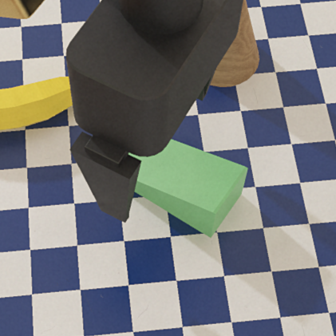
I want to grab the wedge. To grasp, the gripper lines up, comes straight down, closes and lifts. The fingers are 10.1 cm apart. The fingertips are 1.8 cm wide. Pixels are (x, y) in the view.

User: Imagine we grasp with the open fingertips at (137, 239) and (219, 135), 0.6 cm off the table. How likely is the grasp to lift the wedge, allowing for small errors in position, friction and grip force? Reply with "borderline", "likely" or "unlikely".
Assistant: likely
